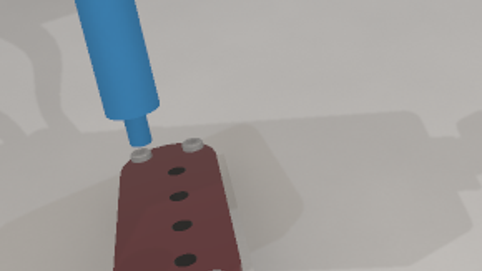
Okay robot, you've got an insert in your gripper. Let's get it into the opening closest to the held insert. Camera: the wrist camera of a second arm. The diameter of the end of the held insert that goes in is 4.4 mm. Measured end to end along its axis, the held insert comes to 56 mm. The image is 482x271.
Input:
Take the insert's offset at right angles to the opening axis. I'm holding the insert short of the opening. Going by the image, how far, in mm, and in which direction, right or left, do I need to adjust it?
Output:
3.9 mm, right
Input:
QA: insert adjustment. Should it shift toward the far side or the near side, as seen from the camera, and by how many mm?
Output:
Far side, 1.8 mm
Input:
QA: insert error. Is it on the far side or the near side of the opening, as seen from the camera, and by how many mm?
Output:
Near side, 1.8 mm
